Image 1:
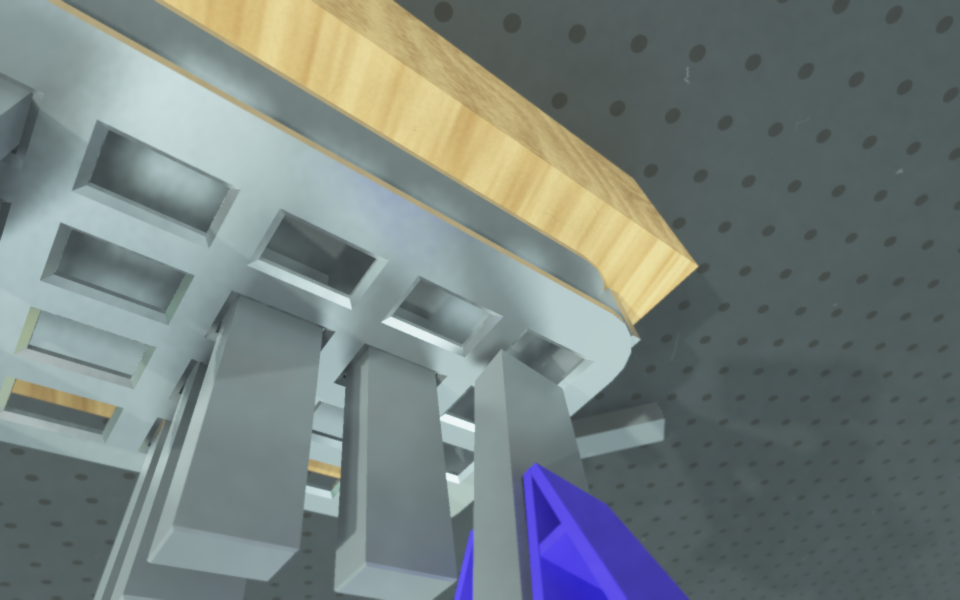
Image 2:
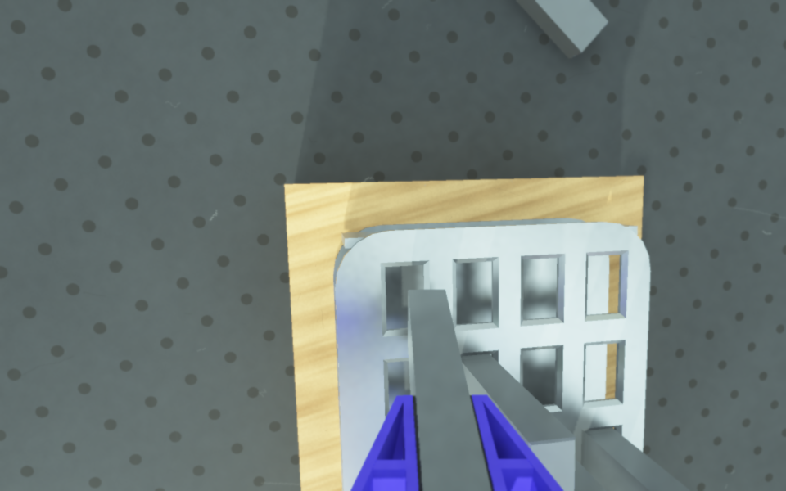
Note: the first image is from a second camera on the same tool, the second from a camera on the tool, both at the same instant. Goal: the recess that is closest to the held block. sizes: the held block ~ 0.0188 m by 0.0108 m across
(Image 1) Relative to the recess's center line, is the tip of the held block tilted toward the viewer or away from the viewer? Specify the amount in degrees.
away, 18°

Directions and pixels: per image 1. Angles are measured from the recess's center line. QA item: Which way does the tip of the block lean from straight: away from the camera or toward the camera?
The tip leans 18° away from the camera.

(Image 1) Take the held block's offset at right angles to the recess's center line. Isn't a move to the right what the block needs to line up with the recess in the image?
Yes
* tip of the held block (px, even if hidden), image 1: [518, 383]
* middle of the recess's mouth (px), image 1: [542, 364]
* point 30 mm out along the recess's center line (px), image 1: [574, 467]
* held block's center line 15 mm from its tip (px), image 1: [523, 419]
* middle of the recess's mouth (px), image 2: [405, 298]
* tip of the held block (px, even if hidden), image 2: [425, 316]
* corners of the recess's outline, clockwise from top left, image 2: [385, 267], [424, 265], [425, 328], [387, 331]
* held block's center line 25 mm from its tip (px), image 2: [432, 369]
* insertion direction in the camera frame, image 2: [-0.16, -0.12, 0.98]
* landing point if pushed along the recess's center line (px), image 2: [422, 312]
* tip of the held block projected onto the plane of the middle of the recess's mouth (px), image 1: [515, 370]

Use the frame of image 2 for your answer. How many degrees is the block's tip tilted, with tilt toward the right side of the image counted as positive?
8°
